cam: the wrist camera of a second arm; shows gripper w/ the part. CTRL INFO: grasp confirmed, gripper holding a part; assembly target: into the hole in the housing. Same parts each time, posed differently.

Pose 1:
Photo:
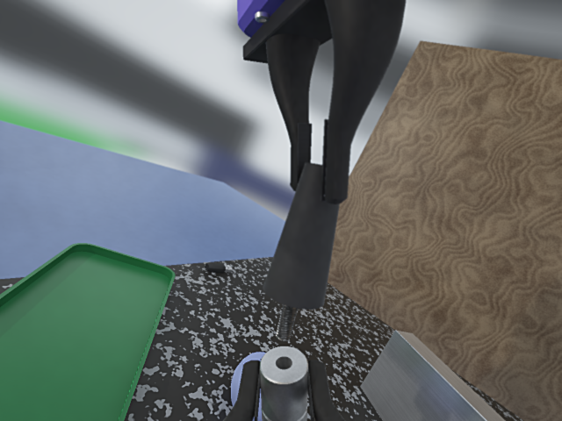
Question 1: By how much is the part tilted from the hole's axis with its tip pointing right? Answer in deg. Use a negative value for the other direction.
-14
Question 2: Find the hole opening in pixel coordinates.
(283, 362)
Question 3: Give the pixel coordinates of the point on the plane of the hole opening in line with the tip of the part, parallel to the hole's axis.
(283, 363)
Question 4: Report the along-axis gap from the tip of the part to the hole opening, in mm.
12.2 mm

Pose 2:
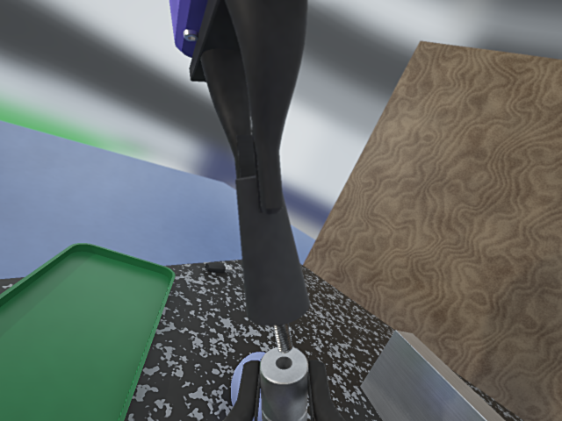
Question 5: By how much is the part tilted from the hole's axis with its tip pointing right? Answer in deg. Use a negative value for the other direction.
8
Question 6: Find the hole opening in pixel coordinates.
(283, 362)
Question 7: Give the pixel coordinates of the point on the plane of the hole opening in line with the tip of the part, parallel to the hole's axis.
(285, 365)
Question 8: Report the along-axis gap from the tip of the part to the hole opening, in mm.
8.1 mm

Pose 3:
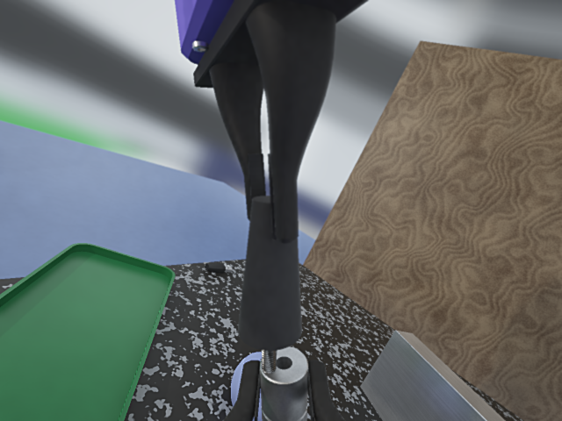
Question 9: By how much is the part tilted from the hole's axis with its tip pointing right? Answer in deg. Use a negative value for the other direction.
-3
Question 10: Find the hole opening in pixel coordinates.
(283, 362)
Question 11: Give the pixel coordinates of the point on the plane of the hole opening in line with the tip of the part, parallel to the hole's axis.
(268, 368)
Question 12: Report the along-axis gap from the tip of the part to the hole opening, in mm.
0.3 mm
